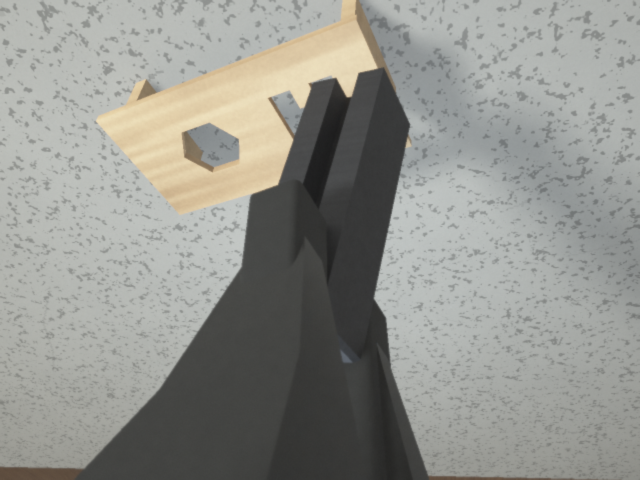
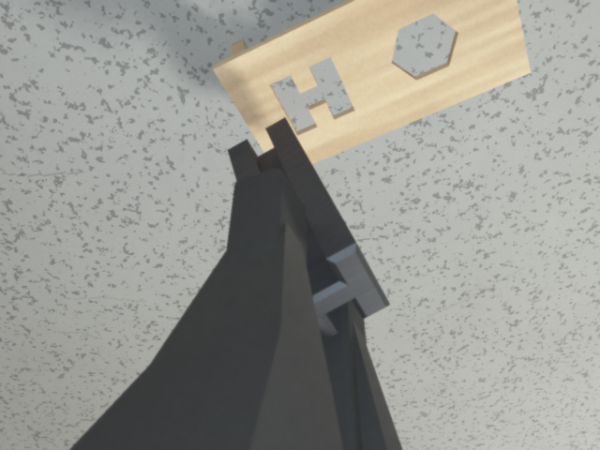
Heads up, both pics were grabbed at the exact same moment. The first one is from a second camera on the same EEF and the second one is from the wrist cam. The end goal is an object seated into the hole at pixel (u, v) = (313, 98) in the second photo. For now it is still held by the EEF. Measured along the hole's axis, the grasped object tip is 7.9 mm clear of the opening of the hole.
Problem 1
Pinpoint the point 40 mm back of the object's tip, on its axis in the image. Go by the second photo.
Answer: (318, 267)

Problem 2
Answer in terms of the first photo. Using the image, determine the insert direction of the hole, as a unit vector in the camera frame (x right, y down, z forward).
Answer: [0.07, -0.75, 0.65]

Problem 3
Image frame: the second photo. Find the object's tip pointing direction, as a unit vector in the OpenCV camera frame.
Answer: [-0.23, -0.53, 0.82]

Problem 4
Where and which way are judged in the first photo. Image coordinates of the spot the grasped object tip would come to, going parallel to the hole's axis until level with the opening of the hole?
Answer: (364, 75)

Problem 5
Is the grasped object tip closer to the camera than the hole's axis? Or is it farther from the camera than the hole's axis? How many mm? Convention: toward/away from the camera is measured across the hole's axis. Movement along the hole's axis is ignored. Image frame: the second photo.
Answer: farther, 8.6 mm

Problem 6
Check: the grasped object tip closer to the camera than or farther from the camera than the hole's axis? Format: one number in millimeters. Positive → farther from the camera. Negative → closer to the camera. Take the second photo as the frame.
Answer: 8.6

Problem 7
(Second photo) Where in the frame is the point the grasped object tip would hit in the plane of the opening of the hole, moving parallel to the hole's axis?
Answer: (269, 137)

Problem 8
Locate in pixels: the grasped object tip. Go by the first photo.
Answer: (363, 100)

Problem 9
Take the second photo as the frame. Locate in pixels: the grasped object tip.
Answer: (270, 157)

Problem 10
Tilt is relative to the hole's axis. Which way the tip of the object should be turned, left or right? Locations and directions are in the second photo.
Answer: It should be turned to the right.

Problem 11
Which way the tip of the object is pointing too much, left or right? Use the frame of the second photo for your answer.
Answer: It points too much to the left.

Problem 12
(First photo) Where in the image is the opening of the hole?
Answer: (314, 113)

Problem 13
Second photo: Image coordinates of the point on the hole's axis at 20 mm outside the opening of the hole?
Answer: (322, 150)

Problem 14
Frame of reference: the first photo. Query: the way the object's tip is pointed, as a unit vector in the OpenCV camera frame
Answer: [0.23, -0.82, 0.52]

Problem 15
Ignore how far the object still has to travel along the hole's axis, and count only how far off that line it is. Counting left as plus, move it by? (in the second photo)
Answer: -10.5 mm

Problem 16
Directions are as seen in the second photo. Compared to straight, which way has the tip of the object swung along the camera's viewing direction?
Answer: Away from the camera

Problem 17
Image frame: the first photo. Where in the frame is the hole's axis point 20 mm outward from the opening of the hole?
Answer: (305, 181)

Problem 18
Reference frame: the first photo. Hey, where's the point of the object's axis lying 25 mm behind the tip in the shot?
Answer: (333, 210)

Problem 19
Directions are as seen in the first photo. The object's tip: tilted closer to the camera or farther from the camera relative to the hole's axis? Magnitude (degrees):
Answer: closer, 9.2°

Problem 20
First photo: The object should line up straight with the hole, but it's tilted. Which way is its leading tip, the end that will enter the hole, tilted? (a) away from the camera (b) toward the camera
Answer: b
